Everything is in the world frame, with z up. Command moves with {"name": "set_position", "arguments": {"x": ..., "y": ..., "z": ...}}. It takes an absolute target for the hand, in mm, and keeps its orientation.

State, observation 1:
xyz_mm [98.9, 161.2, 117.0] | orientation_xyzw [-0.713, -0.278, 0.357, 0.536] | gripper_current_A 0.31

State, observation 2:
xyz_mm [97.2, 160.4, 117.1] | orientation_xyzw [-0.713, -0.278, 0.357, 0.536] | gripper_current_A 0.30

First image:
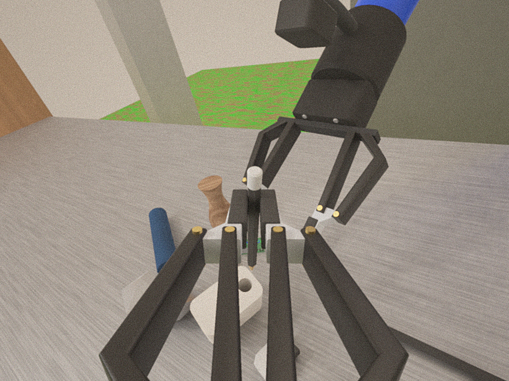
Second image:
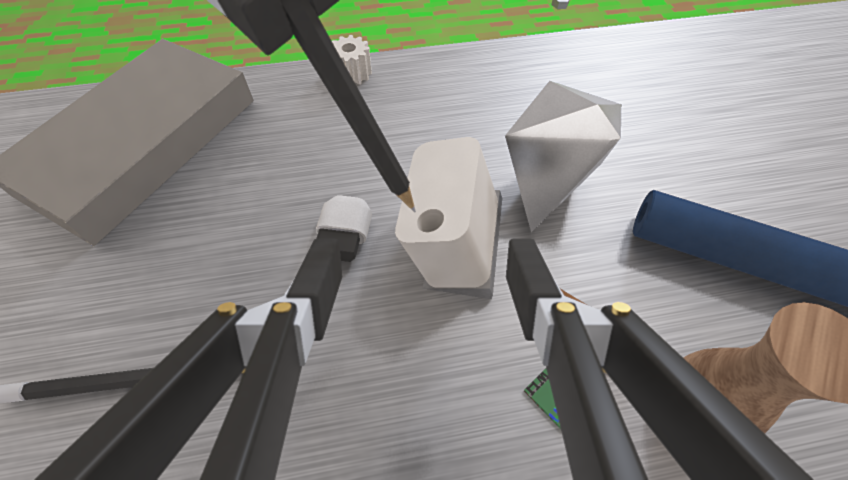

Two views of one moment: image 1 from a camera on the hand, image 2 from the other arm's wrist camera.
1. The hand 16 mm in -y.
{"name": "set_position", "arguments": {"x": 97.2, "y": 144.4, "z": 117.1}}
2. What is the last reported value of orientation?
[-0.713, -0.278, 0.357, 0.536]
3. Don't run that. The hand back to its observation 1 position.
{"name": "set_position", "arguments": {"x": 98.9, "y": 161.2, "z": 117.0}}
